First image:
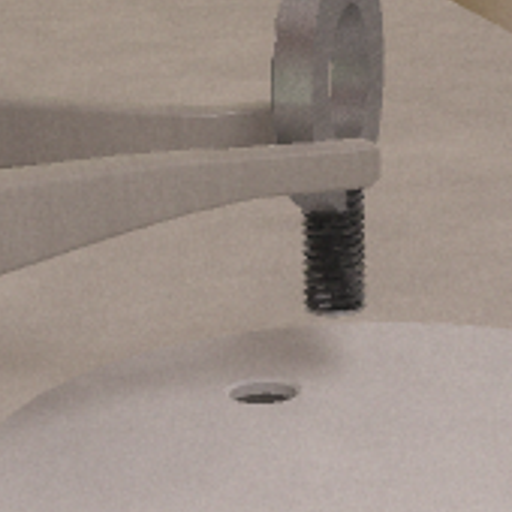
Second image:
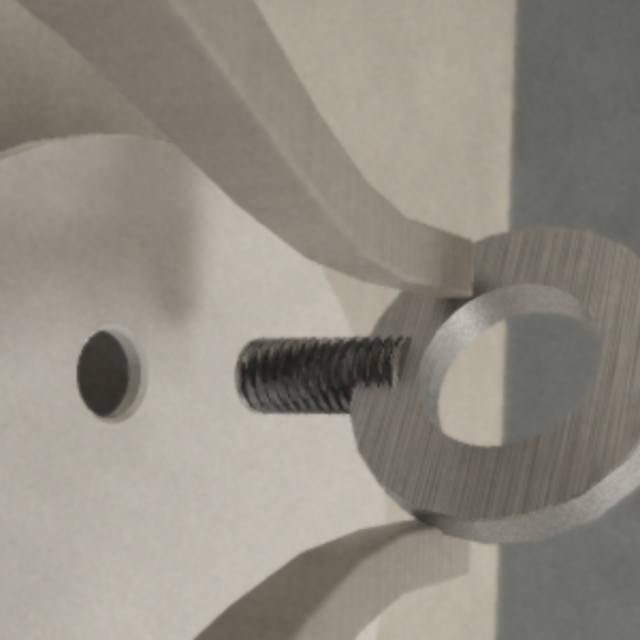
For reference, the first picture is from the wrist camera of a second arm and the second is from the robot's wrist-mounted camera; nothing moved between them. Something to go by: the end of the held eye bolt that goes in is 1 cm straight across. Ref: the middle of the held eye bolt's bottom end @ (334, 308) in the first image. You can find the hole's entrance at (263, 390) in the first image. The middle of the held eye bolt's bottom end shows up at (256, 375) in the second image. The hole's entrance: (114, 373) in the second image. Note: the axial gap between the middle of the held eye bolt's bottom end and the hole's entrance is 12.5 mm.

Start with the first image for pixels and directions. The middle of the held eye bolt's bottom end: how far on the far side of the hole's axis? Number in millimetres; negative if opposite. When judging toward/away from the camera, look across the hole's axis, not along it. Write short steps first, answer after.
The first image: tip at (334, 308), hole at (263, 390)
The second image: tip at (256, 375), hole at (114, 373)
Let g be the gap along the axis, d the offset away from the first image's camera, and s the offset to the right in the first image
s ≈ 11.6 mm
In the first image it looks 12.5 mm out along the axis: 0.94 g + 0.34 d - 0.01 s = 12.5
In the second image it looks 0.4 mm across the axis (down is positive): -0.97 d + 0.24 s = 0.4
Solving: g = 12.5 mm, d = 2.5 mm
Answer: 2.5
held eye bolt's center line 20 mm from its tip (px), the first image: (332, 183)
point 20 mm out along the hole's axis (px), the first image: (259, 268)
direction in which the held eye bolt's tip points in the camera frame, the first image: [0.05, 0.94, 0.34]
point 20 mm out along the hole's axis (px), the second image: (249, 373)
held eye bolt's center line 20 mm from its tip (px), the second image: (392, 375)
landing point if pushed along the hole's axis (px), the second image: (178, 376)
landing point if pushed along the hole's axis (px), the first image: (336, 382)
